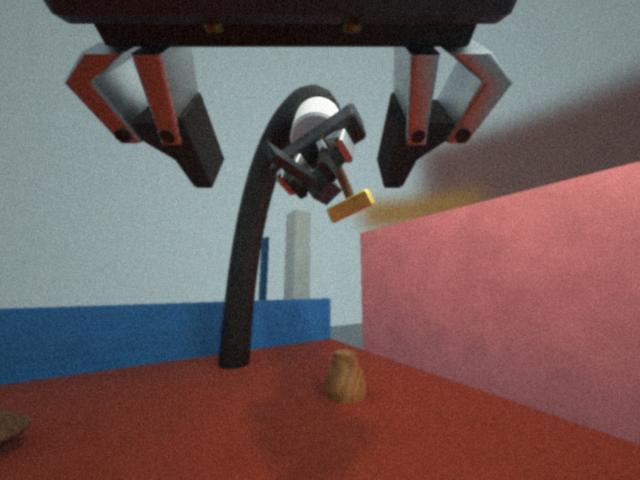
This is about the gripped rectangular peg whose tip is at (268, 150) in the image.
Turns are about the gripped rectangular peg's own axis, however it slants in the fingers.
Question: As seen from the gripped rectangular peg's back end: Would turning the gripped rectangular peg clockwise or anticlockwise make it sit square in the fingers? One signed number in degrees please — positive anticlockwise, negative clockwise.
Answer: +19
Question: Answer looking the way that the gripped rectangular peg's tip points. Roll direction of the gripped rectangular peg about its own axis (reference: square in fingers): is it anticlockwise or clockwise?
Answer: clockwise
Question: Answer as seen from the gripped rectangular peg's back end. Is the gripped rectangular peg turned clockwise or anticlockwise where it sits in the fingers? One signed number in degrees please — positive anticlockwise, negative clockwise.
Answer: -19
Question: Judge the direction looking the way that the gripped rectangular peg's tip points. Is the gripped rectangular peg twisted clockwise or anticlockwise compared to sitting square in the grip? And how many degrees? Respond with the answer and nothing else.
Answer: clockwise, 19 deg
